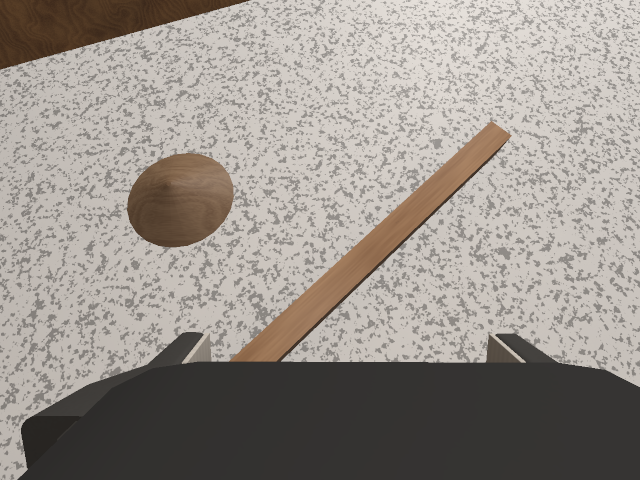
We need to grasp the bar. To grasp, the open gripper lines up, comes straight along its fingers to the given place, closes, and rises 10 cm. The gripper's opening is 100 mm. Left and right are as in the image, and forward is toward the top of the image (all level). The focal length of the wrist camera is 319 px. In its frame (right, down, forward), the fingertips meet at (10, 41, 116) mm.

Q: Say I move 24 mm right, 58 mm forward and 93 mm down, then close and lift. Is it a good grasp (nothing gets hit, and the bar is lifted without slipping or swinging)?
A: Yes

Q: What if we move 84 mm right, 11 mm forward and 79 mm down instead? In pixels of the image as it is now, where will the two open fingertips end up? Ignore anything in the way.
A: (393, 334) and (558, 335)

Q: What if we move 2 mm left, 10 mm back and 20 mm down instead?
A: (219, 378) and (461, 379)

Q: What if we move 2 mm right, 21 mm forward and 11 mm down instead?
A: (230, 298) and (468, 298)

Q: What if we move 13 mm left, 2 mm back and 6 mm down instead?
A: (181, 357) and (445, 358)

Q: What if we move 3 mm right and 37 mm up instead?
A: (177, 349) and (571, 350)

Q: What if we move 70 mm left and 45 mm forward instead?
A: (54, 235) and (296, 236)

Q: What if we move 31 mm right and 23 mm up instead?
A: (289, 350) and (629, 351)
